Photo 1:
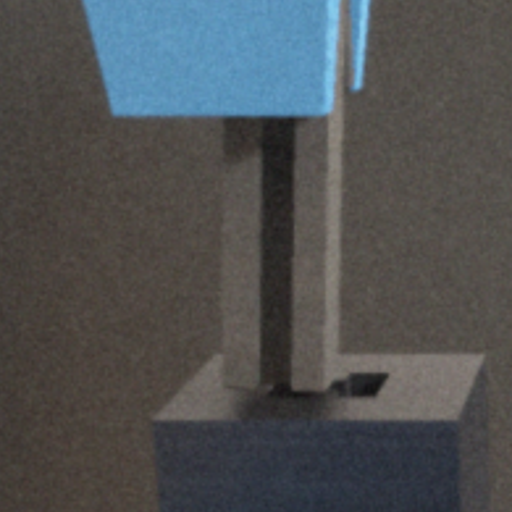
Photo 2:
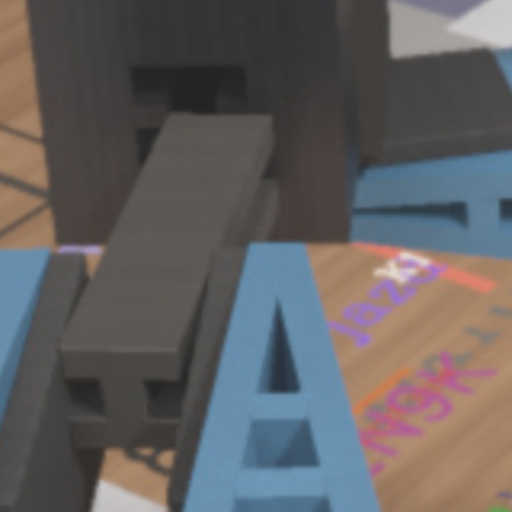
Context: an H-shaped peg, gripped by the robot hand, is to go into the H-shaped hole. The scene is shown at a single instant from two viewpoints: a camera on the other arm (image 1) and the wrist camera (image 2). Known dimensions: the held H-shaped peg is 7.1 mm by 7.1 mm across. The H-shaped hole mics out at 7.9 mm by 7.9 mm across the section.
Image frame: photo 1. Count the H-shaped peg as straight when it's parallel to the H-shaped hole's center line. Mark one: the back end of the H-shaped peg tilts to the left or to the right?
right
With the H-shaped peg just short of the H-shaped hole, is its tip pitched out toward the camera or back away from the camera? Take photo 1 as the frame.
Out toward the camera
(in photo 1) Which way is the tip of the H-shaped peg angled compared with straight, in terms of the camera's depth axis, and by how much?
Toward the camera, 4.1°
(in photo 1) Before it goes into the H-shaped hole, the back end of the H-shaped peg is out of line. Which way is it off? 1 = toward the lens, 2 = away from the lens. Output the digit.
2
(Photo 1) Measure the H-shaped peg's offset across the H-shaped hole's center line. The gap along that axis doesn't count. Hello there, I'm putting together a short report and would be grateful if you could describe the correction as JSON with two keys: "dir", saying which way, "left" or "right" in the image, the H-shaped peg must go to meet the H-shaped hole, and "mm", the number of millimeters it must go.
{"dir": "right", "mm": 3}
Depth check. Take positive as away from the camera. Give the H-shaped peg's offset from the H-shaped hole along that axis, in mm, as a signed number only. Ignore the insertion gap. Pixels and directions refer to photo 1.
-2
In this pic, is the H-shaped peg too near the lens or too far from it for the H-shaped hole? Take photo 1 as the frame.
Too near
